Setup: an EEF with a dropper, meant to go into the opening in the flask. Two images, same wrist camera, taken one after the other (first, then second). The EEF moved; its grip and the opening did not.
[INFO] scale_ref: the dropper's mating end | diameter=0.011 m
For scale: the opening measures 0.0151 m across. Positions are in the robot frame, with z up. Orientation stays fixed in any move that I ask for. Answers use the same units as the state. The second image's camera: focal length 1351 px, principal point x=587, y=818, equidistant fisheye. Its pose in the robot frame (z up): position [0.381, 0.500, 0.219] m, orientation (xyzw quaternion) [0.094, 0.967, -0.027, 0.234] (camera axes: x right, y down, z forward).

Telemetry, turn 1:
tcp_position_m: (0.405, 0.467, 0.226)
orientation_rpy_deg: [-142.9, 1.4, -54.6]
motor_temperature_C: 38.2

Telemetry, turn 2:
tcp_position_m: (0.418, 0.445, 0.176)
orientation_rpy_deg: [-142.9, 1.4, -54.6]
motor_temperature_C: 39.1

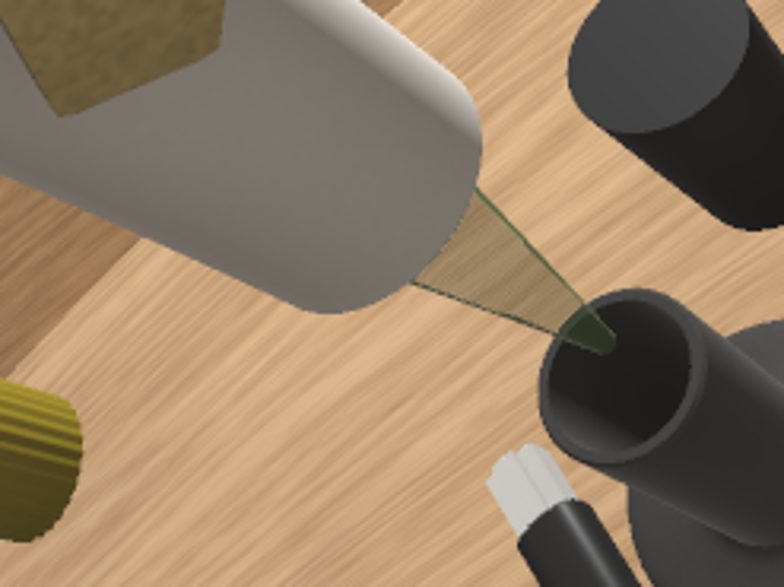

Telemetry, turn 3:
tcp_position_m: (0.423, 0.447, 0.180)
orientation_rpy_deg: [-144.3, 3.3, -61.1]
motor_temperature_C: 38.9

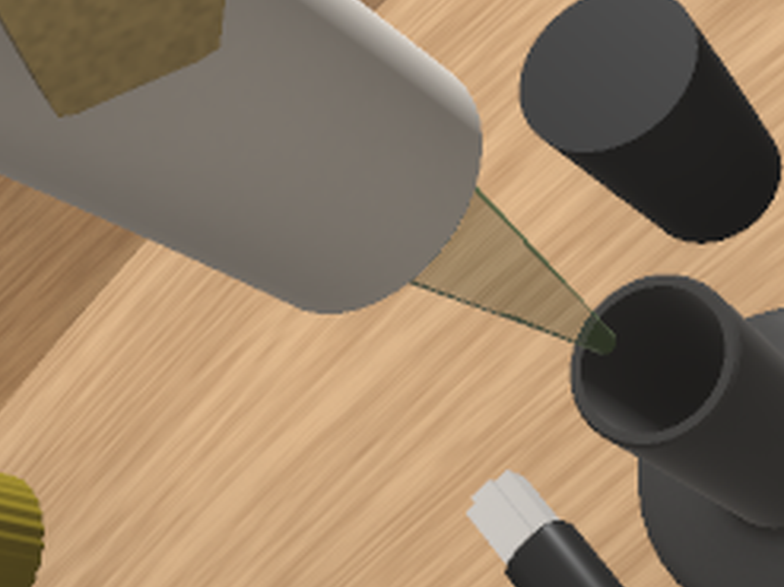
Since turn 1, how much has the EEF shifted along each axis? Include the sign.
(0.018, -0.020, -0.046)
